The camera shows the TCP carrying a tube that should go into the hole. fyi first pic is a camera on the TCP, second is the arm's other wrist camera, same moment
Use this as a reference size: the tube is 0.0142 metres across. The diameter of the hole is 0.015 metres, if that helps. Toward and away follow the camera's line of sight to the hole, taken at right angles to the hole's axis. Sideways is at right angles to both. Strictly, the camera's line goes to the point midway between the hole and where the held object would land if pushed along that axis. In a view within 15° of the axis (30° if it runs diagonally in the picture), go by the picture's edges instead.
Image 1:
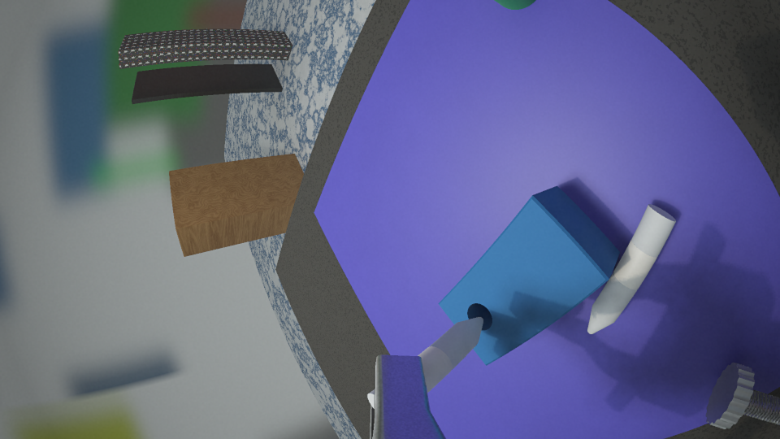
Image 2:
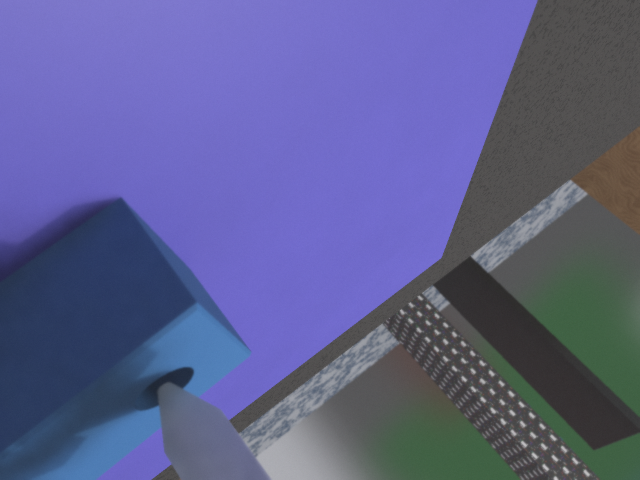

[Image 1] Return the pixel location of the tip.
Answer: (480, 319)
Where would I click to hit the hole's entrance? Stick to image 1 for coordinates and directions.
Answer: (479, 317)
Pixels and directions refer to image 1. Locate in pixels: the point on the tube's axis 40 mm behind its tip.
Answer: (426, 370)
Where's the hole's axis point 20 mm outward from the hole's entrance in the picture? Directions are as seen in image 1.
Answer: (453, 336)
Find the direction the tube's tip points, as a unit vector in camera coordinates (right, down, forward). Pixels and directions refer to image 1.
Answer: [0.72, -0.28, 0.63]
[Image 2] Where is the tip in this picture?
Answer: (164, 388)
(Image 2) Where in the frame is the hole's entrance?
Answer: (165, 388)
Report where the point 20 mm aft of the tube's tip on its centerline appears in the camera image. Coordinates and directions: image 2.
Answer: (212, 459)
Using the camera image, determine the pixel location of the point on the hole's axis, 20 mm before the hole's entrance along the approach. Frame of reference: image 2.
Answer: (211, 463)
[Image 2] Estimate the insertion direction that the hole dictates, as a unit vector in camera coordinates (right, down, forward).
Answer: [-0.61, -0.68, 0.40]
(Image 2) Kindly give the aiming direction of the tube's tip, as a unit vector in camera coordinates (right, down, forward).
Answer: [-0.63, -0.61, 0.48]
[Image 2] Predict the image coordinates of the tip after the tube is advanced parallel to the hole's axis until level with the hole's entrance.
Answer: (164, 386)
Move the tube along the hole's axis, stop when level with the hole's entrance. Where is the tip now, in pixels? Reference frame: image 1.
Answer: (480, 319)
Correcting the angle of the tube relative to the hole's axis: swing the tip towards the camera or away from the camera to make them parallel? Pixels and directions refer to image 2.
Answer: Towards
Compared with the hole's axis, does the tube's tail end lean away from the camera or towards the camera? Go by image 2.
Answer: Towards
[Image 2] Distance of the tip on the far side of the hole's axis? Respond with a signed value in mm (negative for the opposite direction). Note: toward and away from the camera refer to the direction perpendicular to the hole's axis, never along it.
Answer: -1.5
